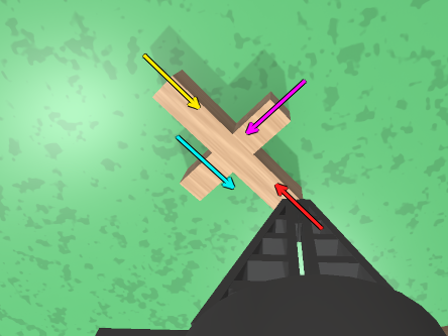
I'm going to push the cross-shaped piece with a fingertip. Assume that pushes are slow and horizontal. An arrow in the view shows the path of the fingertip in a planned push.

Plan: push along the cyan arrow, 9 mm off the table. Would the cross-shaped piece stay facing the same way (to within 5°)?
No.
